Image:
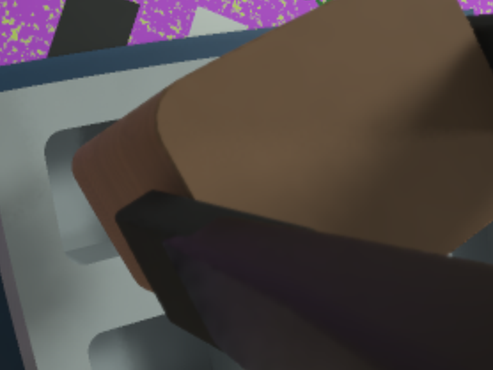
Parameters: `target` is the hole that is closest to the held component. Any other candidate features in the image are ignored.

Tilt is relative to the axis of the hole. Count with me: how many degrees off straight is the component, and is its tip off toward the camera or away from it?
6.6 degrees, away from the camera.
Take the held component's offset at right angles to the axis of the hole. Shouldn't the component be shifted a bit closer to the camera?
No
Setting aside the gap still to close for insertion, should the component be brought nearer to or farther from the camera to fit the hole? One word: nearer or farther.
farther
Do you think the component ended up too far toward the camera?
Yes
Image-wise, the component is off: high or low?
High
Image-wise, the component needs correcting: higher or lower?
Lower
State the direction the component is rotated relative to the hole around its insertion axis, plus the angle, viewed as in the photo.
counterclockwise, 18.3°
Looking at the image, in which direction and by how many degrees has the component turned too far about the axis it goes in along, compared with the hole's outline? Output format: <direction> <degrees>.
counterclockwise 18.3
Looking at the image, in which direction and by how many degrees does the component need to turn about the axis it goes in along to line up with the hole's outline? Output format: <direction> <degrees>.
clockwise 18.3
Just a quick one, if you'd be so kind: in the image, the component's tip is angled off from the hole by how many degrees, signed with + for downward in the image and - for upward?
+3.6°
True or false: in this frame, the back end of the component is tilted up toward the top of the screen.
True
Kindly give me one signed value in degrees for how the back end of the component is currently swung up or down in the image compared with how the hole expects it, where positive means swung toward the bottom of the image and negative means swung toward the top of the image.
-3.6°
